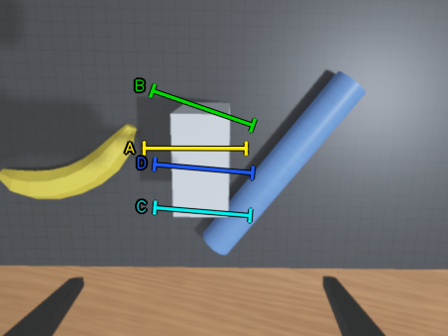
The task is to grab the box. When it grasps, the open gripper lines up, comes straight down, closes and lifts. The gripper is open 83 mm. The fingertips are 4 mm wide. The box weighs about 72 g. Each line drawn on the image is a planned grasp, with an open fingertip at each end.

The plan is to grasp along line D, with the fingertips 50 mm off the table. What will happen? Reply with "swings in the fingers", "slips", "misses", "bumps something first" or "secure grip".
secure grip
